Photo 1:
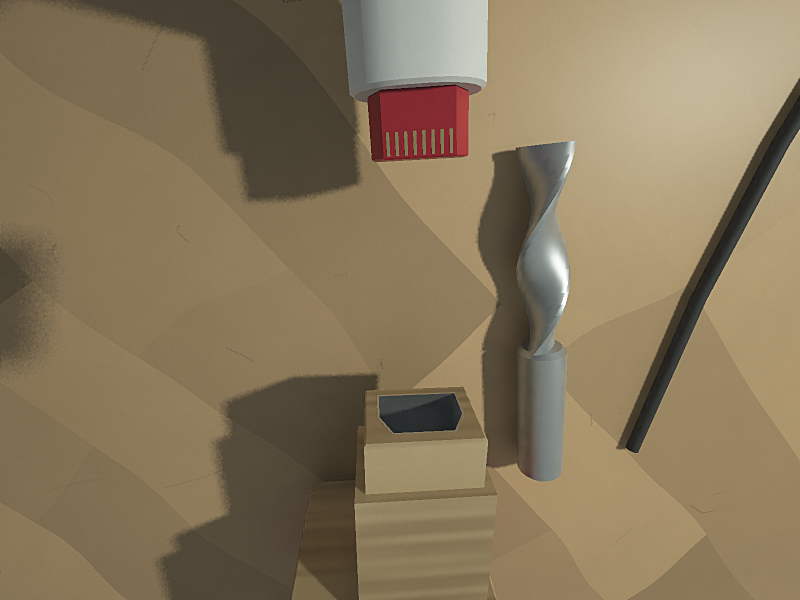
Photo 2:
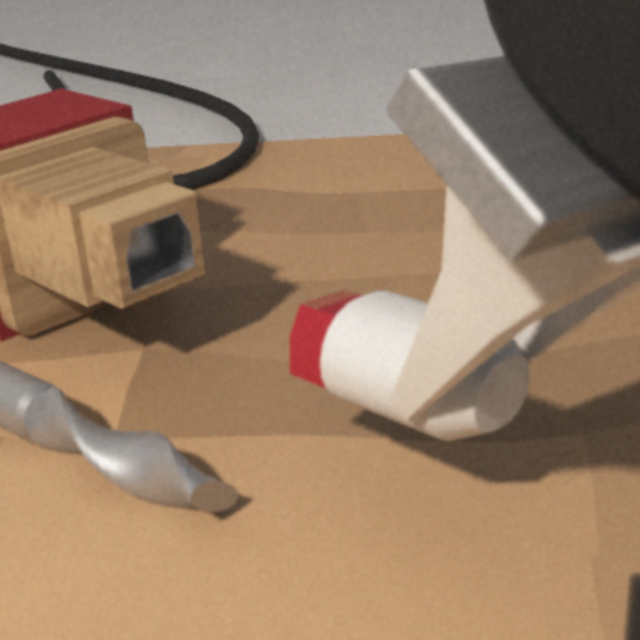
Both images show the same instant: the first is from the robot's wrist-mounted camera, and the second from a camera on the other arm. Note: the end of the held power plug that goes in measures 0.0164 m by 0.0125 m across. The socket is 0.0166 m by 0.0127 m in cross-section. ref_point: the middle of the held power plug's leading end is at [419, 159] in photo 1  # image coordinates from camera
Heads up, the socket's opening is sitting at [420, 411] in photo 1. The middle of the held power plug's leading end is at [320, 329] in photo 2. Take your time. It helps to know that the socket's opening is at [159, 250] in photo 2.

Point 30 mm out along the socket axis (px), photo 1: [423, 267]
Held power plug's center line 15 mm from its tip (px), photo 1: [416, 59]
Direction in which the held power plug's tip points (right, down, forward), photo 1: [0.05, 0.95, 0.32]
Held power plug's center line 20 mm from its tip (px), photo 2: [406, 359]
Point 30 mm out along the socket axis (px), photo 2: [251, 285]
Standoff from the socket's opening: 48.3 mm
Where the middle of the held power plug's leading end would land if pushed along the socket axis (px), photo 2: [163, 266]
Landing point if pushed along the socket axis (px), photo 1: [416, 401]

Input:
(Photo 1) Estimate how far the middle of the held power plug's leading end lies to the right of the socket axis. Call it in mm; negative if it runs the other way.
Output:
-0.9

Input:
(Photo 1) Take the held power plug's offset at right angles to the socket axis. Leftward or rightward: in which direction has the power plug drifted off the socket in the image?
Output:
Leftward

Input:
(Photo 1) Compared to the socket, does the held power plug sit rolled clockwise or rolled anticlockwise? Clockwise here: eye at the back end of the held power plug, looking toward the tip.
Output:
Clockwise

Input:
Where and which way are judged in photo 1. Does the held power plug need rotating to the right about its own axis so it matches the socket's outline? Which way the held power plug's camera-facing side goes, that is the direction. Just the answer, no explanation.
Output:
Yes

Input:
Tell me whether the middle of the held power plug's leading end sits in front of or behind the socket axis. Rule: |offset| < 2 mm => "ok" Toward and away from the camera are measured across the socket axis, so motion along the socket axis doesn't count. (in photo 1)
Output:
Behind

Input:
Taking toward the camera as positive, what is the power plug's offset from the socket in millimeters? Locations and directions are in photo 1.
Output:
-3.7 mm

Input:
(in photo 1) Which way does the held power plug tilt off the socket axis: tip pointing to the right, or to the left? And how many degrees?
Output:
Right, 3.1°

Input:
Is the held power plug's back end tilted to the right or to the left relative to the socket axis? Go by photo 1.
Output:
Left

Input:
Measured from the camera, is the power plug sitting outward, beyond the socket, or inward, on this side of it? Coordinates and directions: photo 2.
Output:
Outward

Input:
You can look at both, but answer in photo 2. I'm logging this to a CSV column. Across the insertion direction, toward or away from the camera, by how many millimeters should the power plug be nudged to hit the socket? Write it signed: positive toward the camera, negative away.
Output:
2.5
